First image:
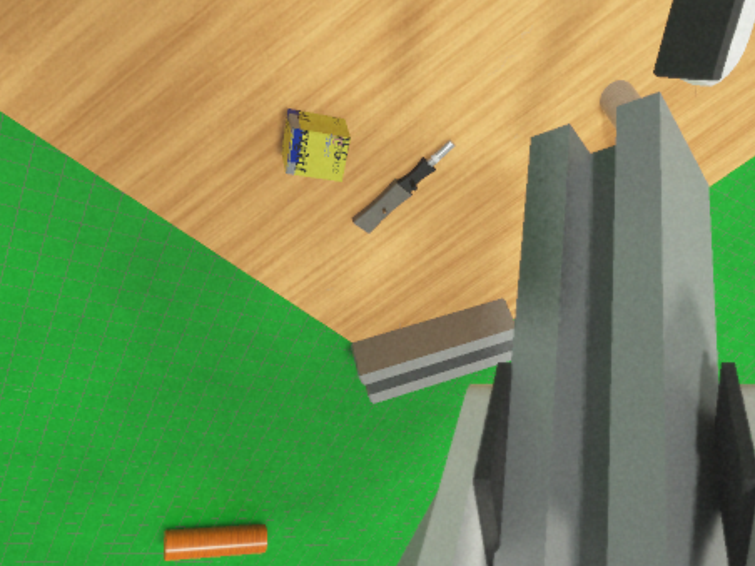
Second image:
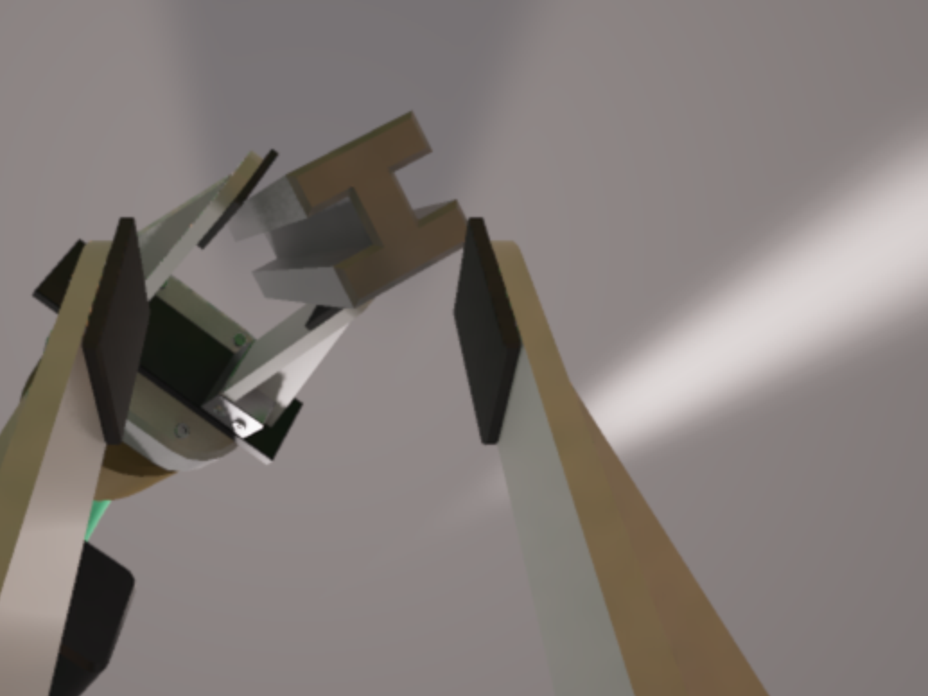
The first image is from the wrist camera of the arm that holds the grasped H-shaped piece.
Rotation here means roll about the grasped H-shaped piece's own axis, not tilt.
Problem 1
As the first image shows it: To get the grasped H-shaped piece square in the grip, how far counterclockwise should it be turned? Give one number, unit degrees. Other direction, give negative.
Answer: -25.2

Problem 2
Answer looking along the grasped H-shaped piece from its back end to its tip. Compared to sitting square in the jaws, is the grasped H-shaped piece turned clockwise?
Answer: No

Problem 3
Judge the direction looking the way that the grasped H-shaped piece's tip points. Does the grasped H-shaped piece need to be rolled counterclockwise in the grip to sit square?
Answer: No
